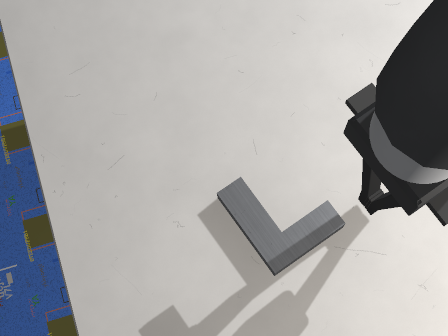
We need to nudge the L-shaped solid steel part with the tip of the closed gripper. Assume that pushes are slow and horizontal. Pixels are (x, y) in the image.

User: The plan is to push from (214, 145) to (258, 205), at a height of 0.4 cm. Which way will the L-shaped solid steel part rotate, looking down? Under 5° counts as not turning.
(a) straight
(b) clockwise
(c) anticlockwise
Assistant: a
